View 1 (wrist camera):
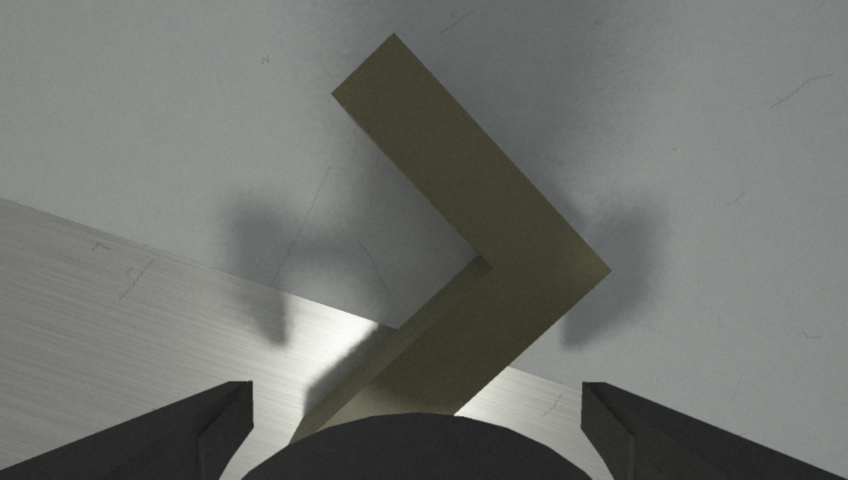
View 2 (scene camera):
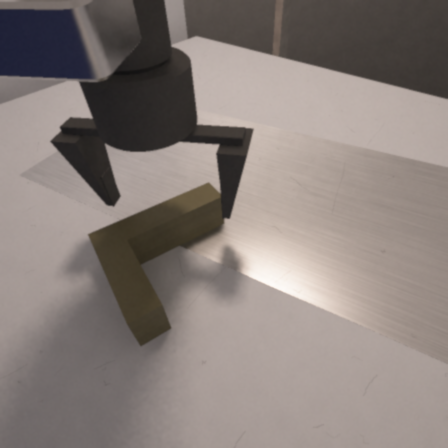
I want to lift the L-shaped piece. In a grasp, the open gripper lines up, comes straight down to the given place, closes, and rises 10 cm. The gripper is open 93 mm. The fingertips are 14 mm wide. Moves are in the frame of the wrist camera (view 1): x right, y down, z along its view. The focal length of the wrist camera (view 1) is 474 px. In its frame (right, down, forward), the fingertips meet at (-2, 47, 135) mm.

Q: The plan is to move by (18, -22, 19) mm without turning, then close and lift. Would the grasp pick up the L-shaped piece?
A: Yes

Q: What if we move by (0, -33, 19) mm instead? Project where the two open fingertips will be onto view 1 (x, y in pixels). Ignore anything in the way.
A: (274, 281) and (561, 282)

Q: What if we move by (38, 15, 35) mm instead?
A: (394, 413) and (654, 413)

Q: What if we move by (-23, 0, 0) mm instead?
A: (171, 404) and (499, 404)

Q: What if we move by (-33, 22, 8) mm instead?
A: (151, 468) and (462, 469)
